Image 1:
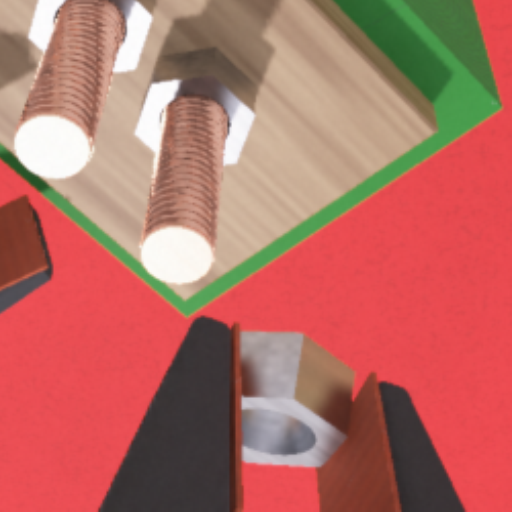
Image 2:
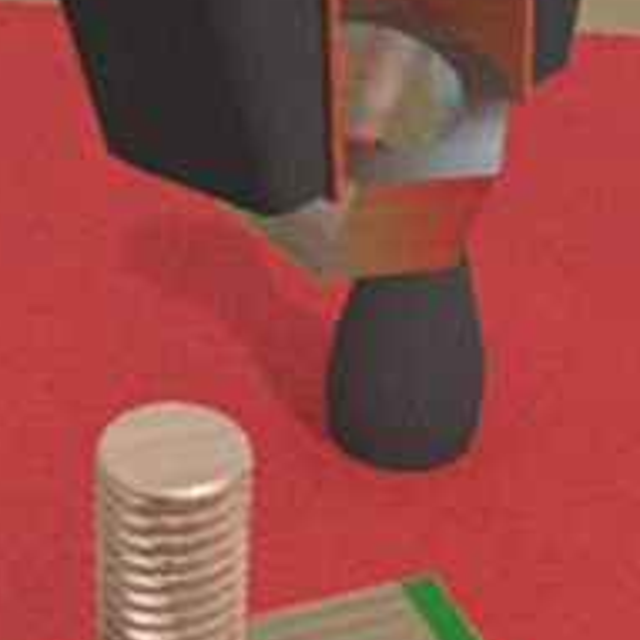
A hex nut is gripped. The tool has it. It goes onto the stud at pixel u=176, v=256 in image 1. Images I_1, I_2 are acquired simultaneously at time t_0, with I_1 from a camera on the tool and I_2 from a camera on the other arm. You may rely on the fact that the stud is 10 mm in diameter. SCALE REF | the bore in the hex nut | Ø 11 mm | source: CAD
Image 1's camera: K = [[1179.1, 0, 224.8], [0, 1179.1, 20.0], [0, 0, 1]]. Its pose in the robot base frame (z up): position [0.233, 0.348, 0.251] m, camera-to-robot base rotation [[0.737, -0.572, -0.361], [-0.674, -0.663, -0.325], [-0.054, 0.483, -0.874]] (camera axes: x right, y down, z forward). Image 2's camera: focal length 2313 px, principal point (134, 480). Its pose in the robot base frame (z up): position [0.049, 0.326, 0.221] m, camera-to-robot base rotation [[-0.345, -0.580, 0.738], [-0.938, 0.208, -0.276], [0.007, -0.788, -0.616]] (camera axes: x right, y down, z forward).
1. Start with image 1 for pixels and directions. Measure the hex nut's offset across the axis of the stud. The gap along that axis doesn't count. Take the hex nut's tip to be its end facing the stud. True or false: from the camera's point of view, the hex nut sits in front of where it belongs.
False
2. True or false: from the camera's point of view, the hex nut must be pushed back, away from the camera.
False
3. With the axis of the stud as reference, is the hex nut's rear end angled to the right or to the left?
Left
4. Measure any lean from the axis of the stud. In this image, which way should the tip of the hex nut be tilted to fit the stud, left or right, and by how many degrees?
Left, 7 degrees
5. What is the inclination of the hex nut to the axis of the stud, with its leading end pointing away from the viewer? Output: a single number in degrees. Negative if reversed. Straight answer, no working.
-16
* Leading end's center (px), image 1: (280, 366)
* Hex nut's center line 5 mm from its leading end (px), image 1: (273, 404)
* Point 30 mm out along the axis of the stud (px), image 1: (151, 442)
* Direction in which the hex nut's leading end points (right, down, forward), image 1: [0.18, -0.70, 0.69]
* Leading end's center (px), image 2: (338, 184)
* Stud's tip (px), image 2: (174, 445)
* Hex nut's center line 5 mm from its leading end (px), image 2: (361, 126)
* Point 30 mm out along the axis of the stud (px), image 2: (183, 10)
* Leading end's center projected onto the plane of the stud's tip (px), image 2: (326, 352)
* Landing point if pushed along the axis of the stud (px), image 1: (281, 292)
